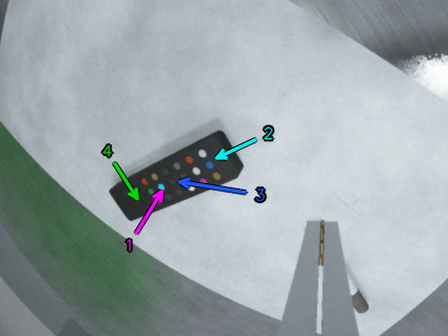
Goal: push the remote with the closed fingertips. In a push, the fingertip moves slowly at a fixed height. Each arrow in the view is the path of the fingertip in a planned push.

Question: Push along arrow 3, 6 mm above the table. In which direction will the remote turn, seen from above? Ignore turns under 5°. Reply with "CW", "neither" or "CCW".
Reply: CCW
